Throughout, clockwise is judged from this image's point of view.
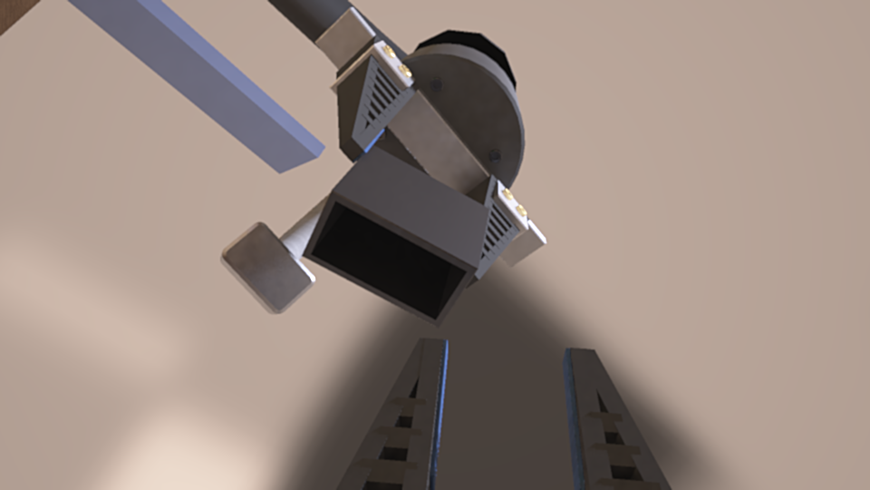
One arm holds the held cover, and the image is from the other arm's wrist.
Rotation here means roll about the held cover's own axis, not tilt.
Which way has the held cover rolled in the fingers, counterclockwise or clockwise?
Counterclockwise
